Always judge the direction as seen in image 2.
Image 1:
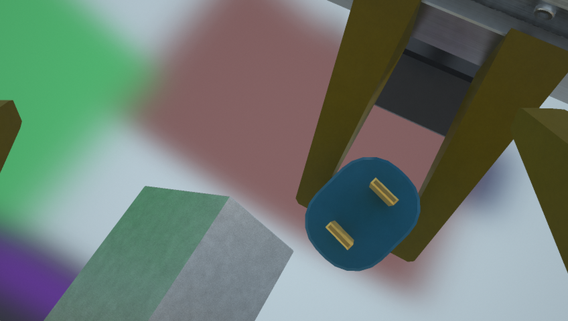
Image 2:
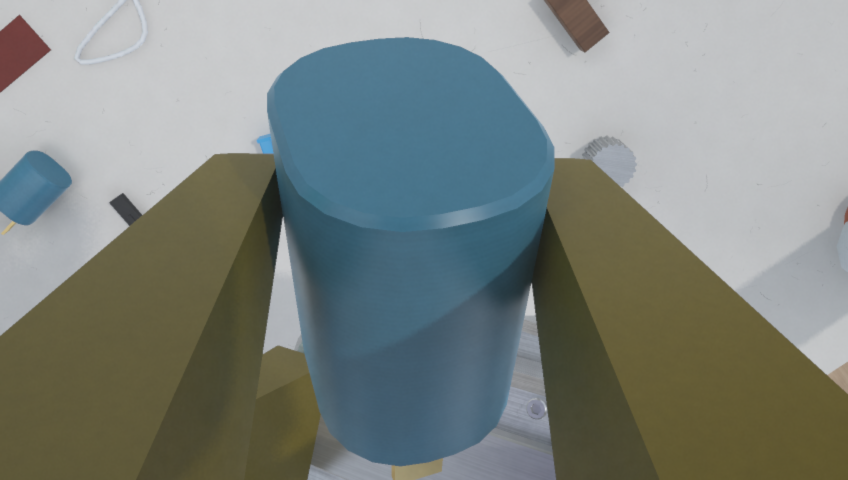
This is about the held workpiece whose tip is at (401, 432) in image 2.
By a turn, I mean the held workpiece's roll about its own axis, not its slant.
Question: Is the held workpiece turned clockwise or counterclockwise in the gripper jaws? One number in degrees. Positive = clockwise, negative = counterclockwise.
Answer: -18
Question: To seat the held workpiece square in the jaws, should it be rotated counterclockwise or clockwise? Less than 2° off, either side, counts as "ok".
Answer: clockwise
